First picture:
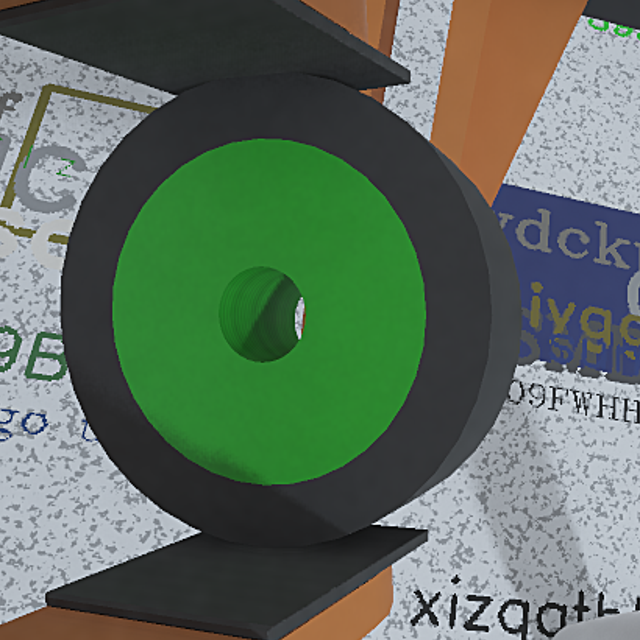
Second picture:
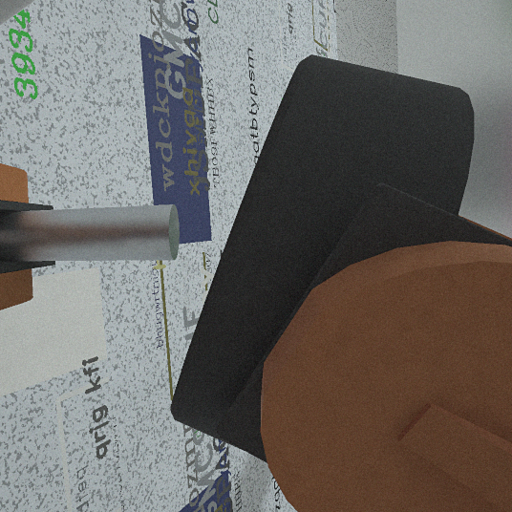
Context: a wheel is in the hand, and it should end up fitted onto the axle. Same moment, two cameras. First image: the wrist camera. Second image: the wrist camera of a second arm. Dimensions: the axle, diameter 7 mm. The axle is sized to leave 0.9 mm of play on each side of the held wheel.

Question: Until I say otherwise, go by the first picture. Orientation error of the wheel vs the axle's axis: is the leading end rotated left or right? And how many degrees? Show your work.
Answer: Leading end at (331, 320)
10 mm back along its center line: (284, 316)
If it were straight, that would be at (319, 321)
The difference has a component of 35.6 px left
At about 10.57 px/mm, that's 35.6 / 10.57 = 3.4 mm
Its rear end leans asin(3.4 / 10) = 20° that way, so its leading end points right
So: Right, 20 degrees
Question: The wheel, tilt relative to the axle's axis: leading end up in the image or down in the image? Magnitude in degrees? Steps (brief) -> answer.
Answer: Leading end at (331, 320)
10 mm back along its center line: (284, 316)
If it were straight, that would be at (319, 321)
The difference has a component of 4.8 px up in the image
At about 10.3 px/mm, that's 4.8 / 10.3 = 0.5 mm
Its rear end leans asin(0.5 / 10) = 3° that way, so its leading end points down in the image
So: Down, 3 degrees
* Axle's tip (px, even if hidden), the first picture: (355, 320)
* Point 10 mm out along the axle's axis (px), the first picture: (348, 321)
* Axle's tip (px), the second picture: (174, 232)
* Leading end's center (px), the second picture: (233, 247)
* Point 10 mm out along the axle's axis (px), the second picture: (256, 230)
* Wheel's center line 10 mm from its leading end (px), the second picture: (315, 275)
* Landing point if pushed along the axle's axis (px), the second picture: (175, 248)
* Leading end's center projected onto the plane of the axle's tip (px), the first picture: (337, 320)
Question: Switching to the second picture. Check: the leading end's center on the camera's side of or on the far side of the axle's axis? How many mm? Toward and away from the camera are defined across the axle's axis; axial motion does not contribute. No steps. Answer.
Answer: Far side, 0.3 mm
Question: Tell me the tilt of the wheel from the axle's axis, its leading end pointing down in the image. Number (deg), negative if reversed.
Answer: -20
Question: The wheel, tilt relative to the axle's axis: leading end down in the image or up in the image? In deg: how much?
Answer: Up, 20 degrees
